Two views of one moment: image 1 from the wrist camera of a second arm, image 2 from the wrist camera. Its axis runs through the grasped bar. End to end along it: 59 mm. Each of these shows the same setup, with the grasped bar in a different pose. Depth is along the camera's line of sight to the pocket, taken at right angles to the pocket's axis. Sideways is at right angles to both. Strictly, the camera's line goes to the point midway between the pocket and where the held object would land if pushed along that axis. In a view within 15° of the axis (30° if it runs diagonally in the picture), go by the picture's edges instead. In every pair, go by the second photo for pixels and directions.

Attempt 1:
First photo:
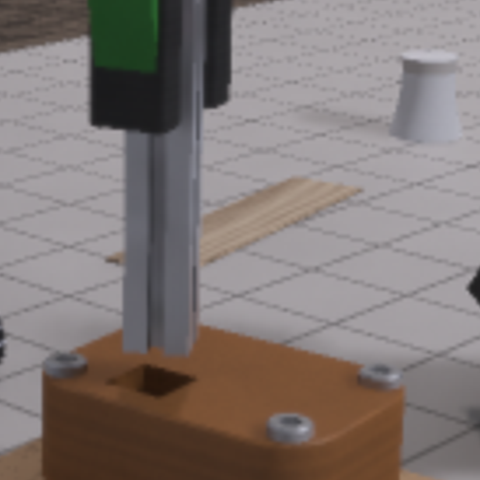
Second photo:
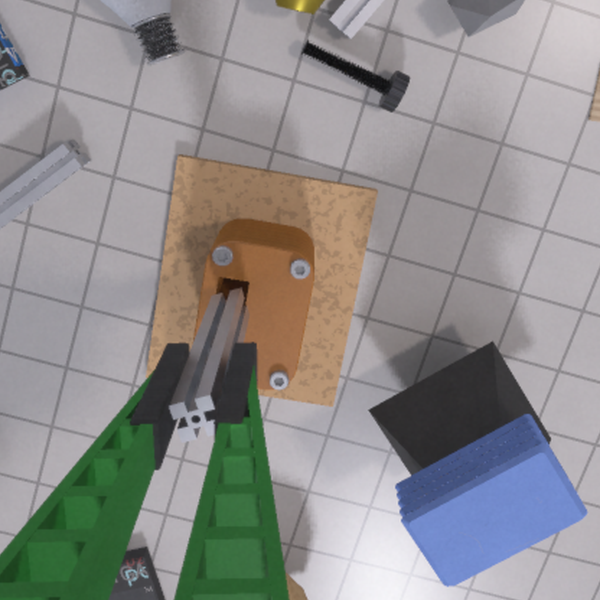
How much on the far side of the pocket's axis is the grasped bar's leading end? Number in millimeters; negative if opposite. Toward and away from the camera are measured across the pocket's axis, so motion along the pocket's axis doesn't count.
1
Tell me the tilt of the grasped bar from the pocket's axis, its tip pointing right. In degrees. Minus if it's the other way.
0.0
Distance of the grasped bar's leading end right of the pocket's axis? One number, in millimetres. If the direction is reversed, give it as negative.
1
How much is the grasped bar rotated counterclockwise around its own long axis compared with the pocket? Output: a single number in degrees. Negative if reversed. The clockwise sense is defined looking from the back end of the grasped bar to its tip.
25.7
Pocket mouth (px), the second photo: (231, 293)

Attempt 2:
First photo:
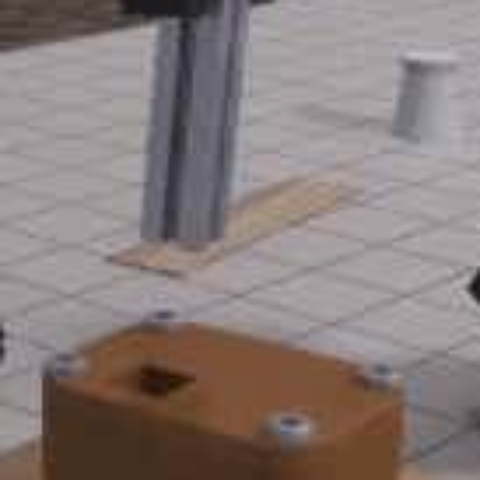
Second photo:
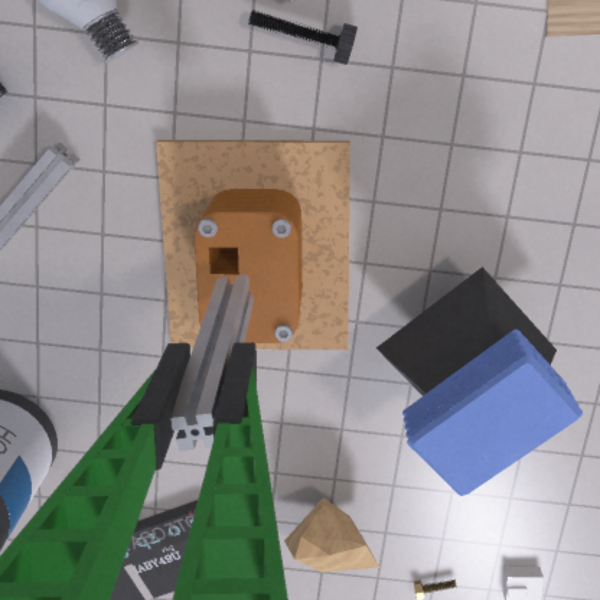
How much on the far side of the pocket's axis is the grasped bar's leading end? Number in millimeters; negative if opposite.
-3
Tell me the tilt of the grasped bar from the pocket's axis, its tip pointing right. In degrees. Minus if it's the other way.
-1.8
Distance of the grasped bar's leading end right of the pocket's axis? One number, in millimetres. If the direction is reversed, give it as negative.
7
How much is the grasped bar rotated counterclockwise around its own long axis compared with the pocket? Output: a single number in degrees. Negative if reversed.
9.2
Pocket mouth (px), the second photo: (223, 261)

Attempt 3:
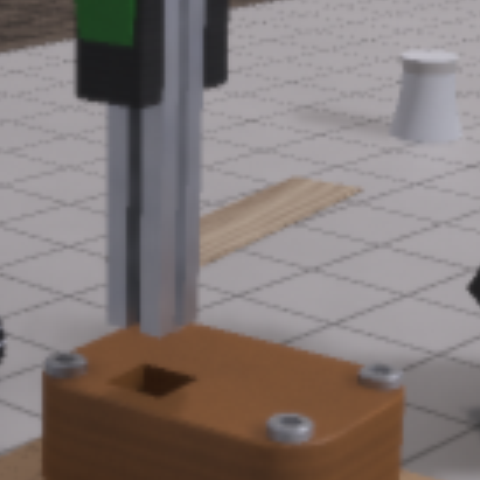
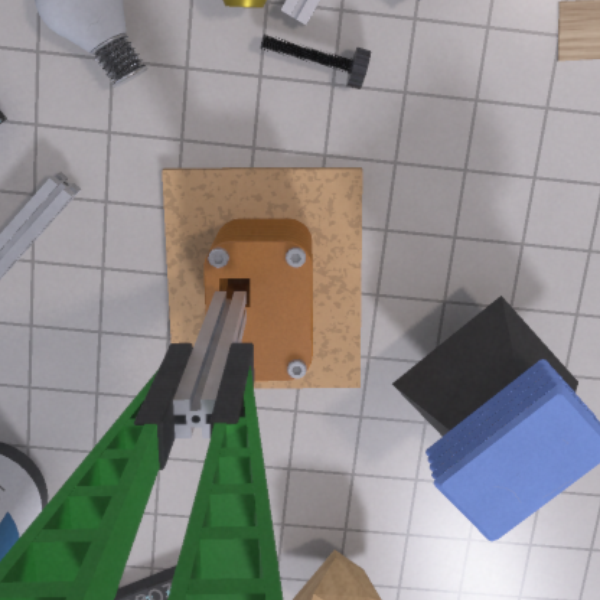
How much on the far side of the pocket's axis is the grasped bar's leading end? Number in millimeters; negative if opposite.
0
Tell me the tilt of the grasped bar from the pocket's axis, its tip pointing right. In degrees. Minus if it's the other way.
0.0
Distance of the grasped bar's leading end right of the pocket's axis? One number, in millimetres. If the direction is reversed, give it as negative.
0
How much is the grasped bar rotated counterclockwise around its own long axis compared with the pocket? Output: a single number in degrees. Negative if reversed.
0.0
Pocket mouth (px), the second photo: (234, 293)
